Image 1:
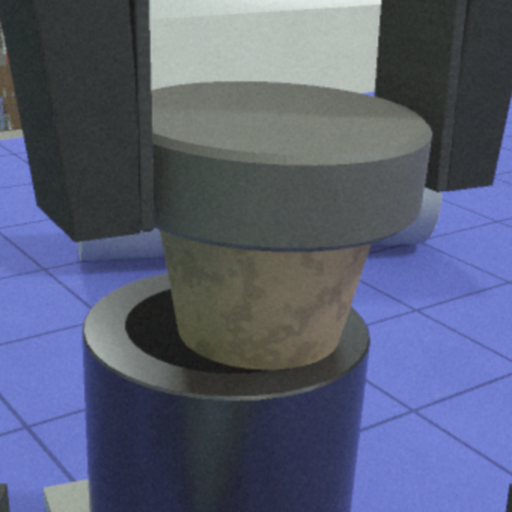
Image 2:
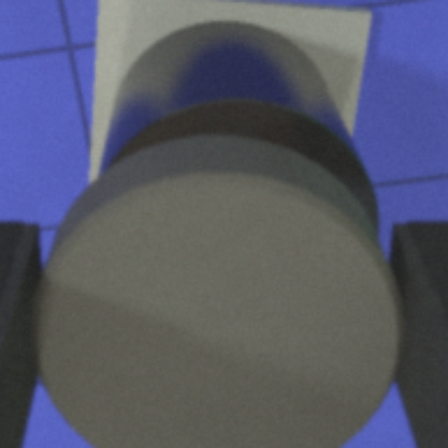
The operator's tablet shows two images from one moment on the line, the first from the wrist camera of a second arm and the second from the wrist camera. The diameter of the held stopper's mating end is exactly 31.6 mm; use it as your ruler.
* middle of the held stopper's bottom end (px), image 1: (258, 330)
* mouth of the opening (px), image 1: (226, 323)
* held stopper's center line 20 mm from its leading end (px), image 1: (267, 209)
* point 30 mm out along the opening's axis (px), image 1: (233, 138)
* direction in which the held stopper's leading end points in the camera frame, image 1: [-0.04, 0.89, 0.45]
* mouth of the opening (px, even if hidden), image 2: (234, 235)
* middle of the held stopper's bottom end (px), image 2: (212, 210)
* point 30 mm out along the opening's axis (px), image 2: (246, 354)
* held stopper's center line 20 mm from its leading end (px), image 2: (215, 280)
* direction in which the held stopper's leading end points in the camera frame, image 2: [0.01, -0.33, 0.94]
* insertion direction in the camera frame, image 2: [0.00, -0.33, 0.94]
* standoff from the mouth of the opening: 0.3 mm
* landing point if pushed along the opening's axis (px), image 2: (212, 209)
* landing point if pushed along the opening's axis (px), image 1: (258, 332)
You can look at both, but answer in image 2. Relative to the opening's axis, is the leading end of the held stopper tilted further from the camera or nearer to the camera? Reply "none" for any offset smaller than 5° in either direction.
none
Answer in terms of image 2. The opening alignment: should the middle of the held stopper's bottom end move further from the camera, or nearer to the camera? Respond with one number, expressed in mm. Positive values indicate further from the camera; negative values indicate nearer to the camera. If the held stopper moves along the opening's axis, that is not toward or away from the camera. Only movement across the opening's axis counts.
+4.9
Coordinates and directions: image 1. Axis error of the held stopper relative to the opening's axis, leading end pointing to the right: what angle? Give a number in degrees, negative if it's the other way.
-1
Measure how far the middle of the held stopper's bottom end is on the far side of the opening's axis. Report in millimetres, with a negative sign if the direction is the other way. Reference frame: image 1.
-2.5
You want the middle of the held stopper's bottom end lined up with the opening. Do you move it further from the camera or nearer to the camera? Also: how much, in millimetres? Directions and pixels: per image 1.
2.5 mm further
